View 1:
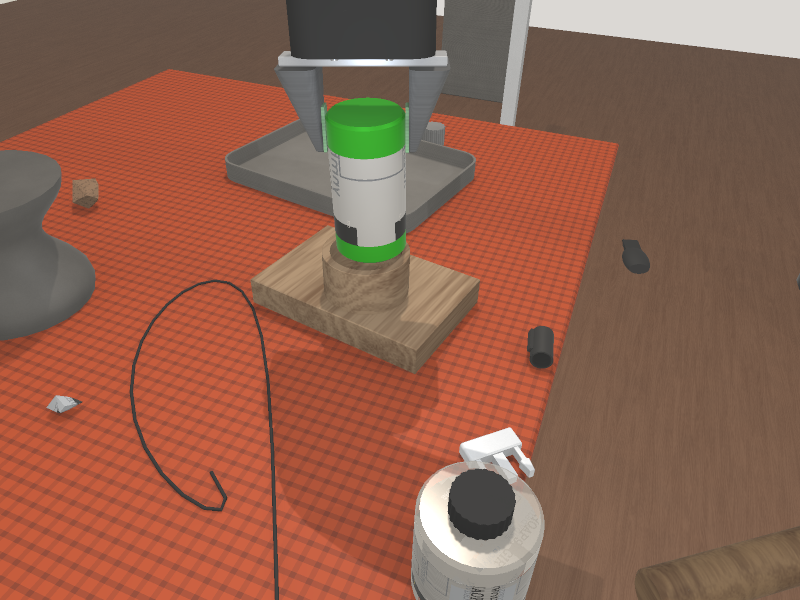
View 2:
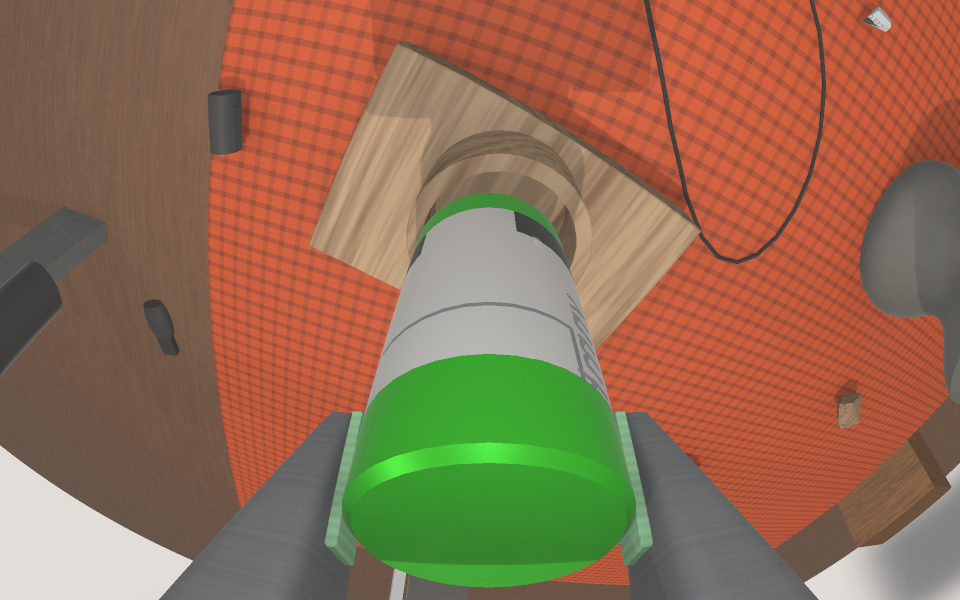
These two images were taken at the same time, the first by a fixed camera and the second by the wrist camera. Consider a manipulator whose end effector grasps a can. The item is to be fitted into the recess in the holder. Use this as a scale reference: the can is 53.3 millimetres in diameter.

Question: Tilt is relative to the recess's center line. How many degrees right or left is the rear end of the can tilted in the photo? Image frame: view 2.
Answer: 1.8° right.

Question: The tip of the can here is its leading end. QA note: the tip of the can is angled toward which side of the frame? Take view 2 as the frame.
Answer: Left

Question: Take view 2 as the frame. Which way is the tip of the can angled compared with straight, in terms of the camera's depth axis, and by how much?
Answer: Away from the camera, 1.8°

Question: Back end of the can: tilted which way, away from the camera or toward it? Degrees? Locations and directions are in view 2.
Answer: Toward the camera, 1.8°

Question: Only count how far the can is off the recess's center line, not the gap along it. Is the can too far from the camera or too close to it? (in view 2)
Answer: Too far from the camera, by 6 mm.

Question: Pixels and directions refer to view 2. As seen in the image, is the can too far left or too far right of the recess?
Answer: Too far left
